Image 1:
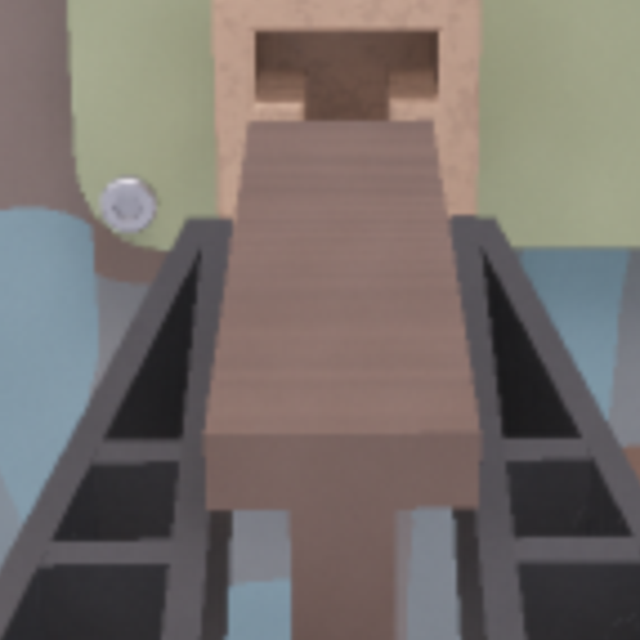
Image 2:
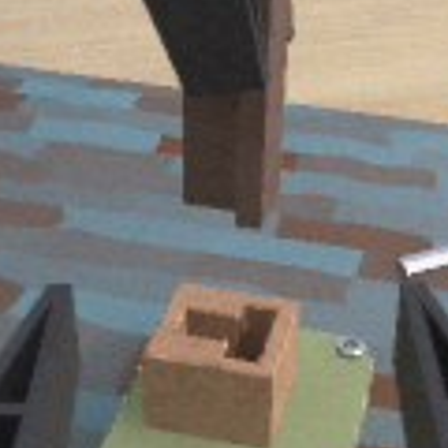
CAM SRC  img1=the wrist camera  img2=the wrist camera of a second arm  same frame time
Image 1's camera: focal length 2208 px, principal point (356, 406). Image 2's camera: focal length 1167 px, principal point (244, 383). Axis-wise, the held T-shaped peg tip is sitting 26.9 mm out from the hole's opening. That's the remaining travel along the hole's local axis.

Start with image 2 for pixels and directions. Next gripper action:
It's lined up and straight, so push it straight in.
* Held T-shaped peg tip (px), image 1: (341, 208)
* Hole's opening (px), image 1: (347, 122)
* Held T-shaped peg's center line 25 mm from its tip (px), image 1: (341, 311)
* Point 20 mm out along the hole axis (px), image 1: (349, 184)
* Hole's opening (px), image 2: (224, 326)
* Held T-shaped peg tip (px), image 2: (228, 202)
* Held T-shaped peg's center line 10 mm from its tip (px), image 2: (229, 151)
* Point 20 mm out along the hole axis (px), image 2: (226, 237)
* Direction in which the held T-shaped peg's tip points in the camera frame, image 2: [-0.03, 0.78, 0.63]
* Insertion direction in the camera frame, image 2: [-0.03, 0.77, 0.63]
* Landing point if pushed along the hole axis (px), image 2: (225, 324)
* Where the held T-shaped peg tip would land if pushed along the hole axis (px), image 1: (339, 122)
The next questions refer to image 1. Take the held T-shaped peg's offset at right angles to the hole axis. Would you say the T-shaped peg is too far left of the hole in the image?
Yes
